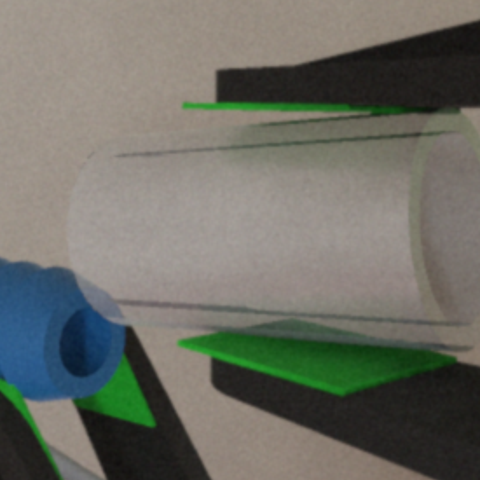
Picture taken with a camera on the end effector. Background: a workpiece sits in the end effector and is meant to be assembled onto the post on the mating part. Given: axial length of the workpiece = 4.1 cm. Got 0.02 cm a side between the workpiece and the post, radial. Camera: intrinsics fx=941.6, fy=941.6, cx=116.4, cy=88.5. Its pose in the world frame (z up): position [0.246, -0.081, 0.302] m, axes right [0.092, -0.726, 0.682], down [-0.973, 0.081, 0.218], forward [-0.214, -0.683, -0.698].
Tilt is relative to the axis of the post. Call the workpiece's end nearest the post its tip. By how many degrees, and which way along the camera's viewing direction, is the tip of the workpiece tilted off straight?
6° toward the camera
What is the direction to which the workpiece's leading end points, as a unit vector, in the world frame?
[-0.30, 0.12, -0.95]
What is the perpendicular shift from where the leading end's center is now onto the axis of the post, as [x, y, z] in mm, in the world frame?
[-14.9, 0.7, 3.9]
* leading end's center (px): [129, 228]
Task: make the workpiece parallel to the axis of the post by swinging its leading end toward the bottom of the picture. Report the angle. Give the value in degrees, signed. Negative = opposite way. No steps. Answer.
-5
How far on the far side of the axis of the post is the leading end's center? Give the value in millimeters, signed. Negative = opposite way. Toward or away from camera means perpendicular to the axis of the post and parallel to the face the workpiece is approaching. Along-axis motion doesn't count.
-4.6
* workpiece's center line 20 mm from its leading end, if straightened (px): [259, 241]
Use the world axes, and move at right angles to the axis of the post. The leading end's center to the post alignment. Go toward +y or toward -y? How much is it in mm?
+y, 0.7 mm
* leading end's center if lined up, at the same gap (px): [136, 354]
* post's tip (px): [85, 341]
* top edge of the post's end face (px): [95, 287]
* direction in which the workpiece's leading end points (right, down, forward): [-0.76, 0.10, 0.64]
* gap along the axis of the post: 9.4 mm
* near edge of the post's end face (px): [44, 337]
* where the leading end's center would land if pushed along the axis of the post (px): [79, 223]
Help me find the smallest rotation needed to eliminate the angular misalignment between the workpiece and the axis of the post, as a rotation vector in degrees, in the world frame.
[-7, -3, 2]
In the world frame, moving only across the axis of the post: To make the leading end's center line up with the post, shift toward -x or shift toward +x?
-x
